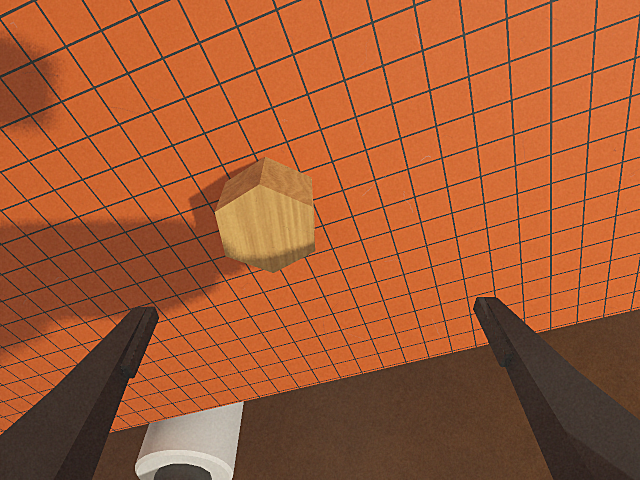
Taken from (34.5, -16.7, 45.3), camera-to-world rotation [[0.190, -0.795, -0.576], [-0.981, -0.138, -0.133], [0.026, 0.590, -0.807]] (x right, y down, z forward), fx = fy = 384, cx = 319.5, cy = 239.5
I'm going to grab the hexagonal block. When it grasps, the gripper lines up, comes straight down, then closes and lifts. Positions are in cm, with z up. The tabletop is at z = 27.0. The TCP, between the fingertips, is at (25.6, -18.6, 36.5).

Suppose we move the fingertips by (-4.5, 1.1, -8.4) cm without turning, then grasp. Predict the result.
A finger catches its edge, and pushes it aside.
